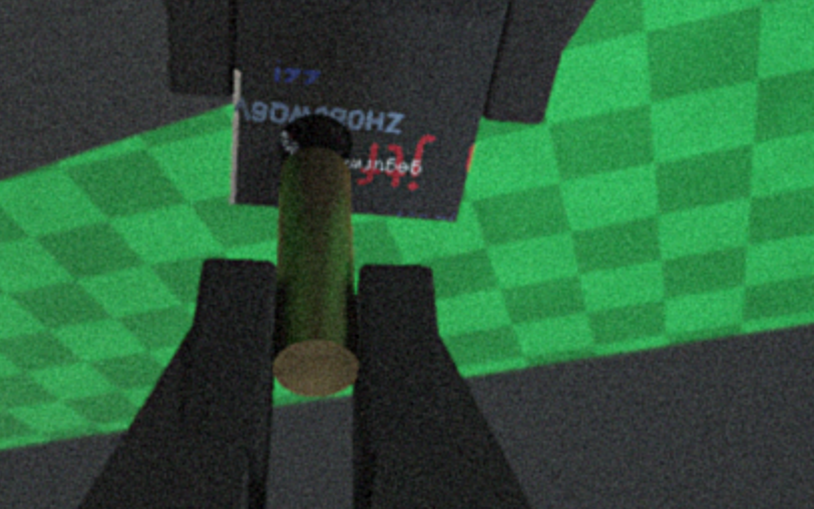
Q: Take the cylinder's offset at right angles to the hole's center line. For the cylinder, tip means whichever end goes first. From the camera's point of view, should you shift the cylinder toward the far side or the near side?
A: The near side
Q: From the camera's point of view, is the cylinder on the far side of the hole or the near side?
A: The far side
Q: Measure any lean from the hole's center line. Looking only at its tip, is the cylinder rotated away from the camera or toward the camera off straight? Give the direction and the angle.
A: Toward the camera, 2°
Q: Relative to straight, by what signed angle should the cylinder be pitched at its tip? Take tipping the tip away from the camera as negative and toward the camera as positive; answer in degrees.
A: -2°
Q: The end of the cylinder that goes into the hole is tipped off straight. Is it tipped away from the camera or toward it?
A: toward
